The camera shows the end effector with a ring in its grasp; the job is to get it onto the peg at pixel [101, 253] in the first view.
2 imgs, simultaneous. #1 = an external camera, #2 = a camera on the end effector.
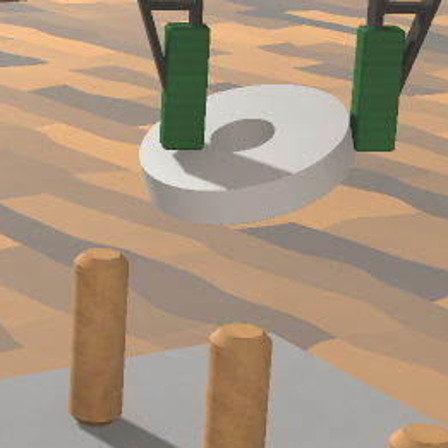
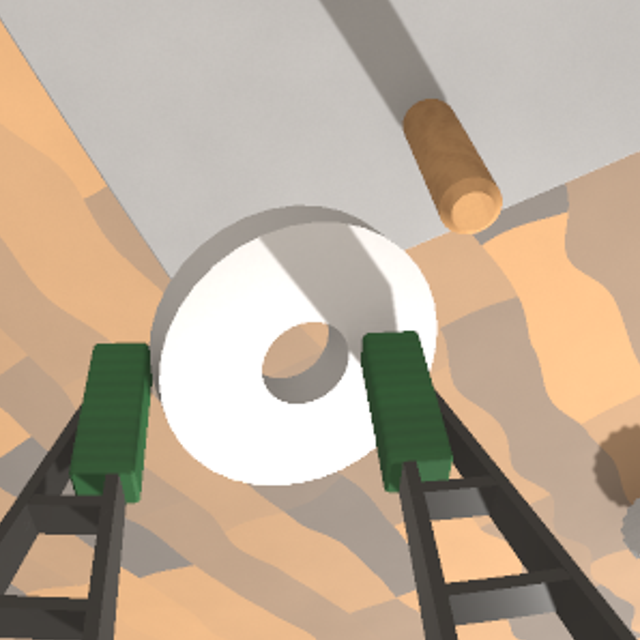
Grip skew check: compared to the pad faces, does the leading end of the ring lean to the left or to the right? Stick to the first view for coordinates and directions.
Right
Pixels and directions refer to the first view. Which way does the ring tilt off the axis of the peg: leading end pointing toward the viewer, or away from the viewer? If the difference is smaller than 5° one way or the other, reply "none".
Away
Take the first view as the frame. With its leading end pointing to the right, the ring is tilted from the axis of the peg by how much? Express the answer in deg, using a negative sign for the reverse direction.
+13.9
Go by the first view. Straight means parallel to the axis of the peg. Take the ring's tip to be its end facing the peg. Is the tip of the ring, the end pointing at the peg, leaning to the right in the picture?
Yes
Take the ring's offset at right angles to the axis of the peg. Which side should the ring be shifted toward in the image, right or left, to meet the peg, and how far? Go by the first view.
Left, 32.8 mm
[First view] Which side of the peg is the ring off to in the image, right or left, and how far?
Right, 32.8 mm
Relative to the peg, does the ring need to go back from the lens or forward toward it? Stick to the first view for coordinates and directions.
Forward toward the lens, 20.4 mm.
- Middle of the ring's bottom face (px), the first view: [249, 169]
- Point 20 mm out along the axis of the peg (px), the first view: [105, 168]
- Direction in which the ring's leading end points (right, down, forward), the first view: [0.25, 0.84, 0.48]
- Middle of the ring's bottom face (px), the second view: [287, 339]
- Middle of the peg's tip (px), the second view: [473, 211]
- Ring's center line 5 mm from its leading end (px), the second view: [297, 352]
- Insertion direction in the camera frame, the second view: [-0.03, -0.54, 0.84]
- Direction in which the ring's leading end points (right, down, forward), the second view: [-0.30, -0.32, 0.90]
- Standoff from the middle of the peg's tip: 16.3 mm
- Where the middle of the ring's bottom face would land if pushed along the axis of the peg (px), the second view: [282, 284]
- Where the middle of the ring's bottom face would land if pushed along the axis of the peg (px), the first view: [244, 235]
